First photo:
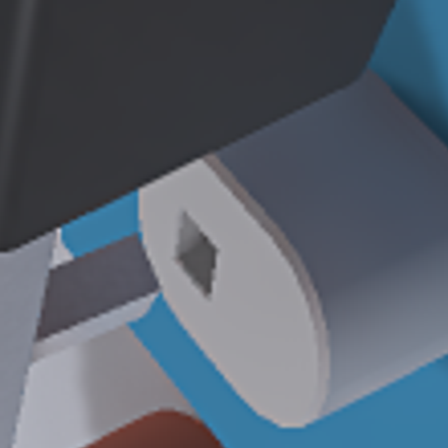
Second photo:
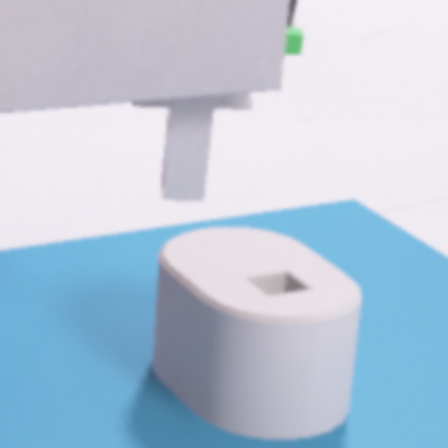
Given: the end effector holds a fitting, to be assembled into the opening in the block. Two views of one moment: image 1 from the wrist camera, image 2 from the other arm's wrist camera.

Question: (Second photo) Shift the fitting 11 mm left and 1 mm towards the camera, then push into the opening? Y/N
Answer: No. That move goes the wrong way. Swing the fitting's tail end 2 degrees left and 4 degrees away from the camera, pivoting on its tip. Roll it 22 degrees counterclockwise, as seen from its tail end. Shift the fitting 11 mm right and 1 mm towards the camera. Then slide it straight in.
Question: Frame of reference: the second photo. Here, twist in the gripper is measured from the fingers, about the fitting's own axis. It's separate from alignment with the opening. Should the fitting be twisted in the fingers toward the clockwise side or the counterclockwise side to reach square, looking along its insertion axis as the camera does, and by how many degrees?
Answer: the counterclockwise side, 13 degrees
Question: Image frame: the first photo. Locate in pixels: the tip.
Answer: (142, 274)
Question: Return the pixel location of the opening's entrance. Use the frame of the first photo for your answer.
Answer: (194, 253)
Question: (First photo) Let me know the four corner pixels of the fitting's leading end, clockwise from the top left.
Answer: (137, 231), (162, 289), (146, 314), (122, 259)
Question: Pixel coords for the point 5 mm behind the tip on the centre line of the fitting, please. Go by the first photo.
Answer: (82, 299)
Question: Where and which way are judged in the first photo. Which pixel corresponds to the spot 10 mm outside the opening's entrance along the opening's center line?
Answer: (90, 305)
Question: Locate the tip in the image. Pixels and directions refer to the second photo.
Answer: (181, 193)
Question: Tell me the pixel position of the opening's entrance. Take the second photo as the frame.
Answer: (277, 282)
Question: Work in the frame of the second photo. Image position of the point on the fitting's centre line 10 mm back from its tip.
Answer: (190, 113)
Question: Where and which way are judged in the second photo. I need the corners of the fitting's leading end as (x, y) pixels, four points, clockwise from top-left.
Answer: (160, 183), (200, 185), (204, 202), (162, 200)
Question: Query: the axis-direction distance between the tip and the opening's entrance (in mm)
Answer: 10
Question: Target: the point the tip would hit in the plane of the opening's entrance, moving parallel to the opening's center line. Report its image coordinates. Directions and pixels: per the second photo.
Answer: (177, 271)
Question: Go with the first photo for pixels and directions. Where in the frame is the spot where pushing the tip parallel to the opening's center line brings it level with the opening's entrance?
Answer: (256, 217)
